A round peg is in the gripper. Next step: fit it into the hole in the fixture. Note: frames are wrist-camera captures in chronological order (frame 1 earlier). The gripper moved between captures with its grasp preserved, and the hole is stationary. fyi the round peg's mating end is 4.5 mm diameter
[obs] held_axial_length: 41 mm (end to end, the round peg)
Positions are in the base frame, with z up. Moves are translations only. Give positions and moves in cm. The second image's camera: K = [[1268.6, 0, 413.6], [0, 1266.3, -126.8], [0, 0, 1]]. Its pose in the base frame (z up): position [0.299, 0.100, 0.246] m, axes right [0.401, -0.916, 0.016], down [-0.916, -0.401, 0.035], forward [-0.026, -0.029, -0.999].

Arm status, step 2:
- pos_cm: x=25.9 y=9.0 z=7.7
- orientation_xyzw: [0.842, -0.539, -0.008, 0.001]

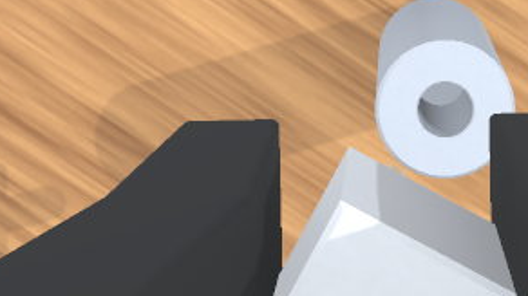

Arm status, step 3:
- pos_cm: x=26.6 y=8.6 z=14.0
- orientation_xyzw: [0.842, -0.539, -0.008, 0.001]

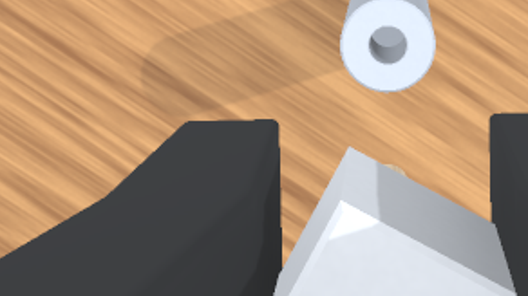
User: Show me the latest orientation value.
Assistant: [0.842, -0.539, -0.008, 0.001]
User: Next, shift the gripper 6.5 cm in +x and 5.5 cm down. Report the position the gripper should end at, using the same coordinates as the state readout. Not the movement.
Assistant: x=33.1 y=8.6 z=8.5
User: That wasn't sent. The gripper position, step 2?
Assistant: x=25.9 y=9.0 z=7.7
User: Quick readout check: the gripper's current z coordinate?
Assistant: 14.0
